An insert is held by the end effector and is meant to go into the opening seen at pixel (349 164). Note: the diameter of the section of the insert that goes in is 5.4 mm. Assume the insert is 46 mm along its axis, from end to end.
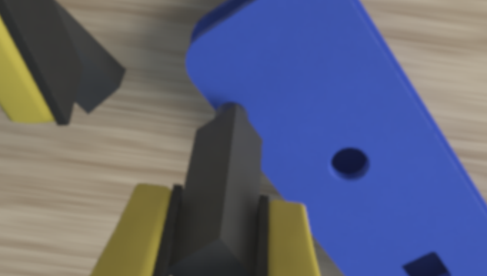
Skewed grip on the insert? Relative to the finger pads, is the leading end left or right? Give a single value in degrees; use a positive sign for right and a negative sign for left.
0
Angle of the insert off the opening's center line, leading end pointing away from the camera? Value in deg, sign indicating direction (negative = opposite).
6
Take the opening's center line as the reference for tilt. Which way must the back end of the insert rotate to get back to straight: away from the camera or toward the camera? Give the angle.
Away from the camera, 6°
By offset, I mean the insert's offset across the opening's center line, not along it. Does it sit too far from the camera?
No.
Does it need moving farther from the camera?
Yes.
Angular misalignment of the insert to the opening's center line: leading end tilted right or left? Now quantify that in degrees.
1 degree left
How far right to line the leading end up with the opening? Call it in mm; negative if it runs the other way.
19
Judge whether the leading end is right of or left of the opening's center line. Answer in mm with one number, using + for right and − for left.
-19
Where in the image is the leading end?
[231, 117]
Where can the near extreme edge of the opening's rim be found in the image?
[350, 148]
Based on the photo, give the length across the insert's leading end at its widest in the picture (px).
34
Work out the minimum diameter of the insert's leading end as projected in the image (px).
32
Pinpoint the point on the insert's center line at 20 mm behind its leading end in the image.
[224, 173]
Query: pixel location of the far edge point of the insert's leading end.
[232, 133]
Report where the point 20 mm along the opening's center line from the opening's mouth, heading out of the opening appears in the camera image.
[356, 237]
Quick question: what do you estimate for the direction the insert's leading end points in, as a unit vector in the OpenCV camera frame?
[0.04, -0.52, 0.85]
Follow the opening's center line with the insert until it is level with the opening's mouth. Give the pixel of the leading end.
[232, 111]
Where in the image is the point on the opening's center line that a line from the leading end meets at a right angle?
[349, 170]
